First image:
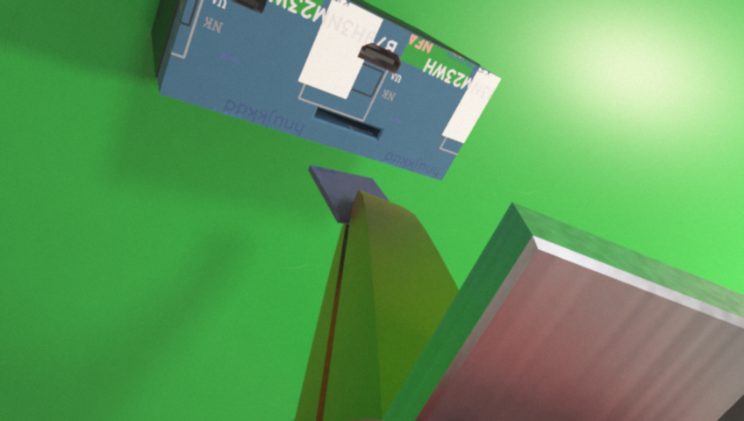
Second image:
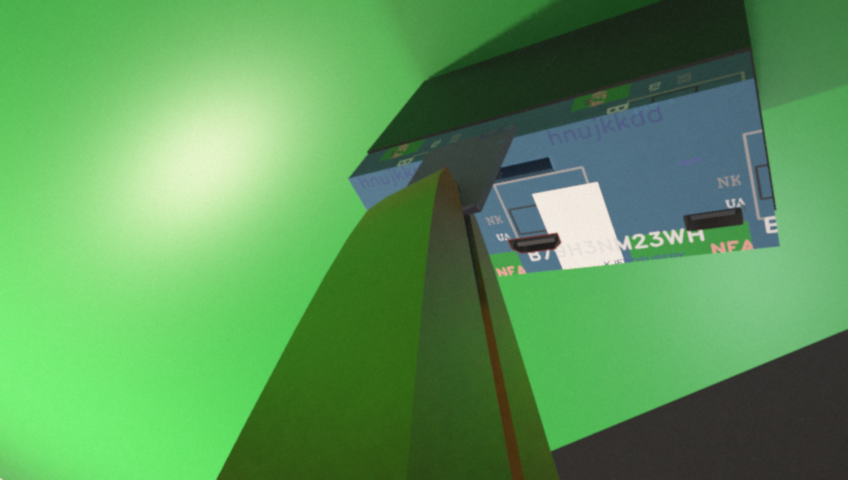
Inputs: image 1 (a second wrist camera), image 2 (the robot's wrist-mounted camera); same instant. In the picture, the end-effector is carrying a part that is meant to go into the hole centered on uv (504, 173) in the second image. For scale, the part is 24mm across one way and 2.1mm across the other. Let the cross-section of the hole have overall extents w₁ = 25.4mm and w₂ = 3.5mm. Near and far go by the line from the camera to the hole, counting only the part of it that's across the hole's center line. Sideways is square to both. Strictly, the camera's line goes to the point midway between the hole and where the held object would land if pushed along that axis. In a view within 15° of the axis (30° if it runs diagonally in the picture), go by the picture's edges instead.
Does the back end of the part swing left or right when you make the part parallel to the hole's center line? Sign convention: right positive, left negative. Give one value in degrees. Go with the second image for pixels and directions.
-1

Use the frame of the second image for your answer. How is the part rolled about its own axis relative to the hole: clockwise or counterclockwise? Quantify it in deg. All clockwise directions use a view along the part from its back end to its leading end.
3° counterclockwise

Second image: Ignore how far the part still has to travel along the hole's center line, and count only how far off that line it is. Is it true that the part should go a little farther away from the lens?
Yes

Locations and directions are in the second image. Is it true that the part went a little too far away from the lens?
No
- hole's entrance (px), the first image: (349, 124)
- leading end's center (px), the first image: (341, 174)
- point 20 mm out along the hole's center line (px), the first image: (370, 150)
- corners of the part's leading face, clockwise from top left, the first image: (309, 164), (372, 177), (369, 183), (307, 169)
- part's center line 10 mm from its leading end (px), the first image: (350, 188)
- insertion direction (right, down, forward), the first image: [-0.37, -0.54, 0.76]
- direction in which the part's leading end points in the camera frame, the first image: [-0.36, -0.53, 0.77]
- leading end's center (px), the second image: (470, 141)
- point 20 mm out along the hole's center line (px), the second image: (484, 218)
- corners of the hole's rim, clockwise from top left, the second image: (460, 177), (548, 158), (552, 169), (465, 187)
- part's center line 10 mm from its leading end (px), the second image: (458, 163)
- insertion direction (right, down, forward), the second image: [0.35, -0.63, 0.70]
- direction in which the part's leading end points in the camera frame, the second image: [0.33, -0.63, 0.70]
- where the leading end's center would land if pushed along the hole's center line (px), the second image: (479, 125)
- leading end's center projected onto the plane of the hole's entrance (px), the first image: (333, 163)
